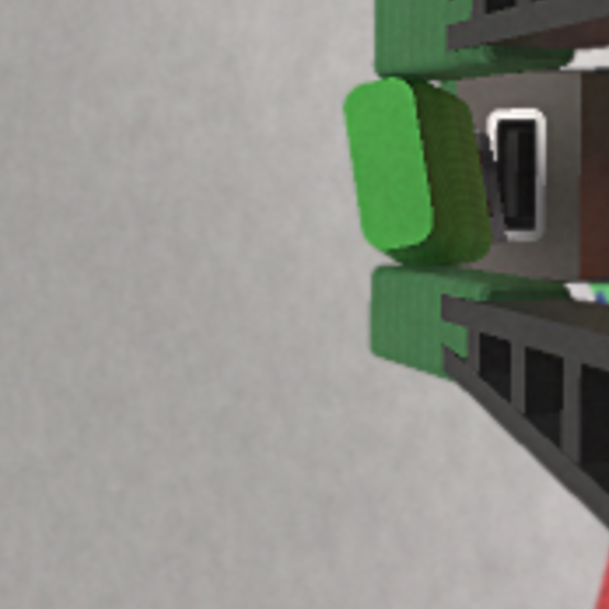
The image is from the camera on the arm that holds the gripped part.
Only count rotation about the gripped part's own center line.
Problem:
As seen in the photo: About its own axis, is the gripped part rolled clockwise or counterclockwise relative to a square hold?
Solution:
counterclockwise

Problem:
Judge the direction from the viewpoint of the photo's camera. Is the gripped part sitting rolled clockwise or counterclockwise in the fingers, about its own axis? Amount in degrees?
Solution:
counterclockwise, 12°
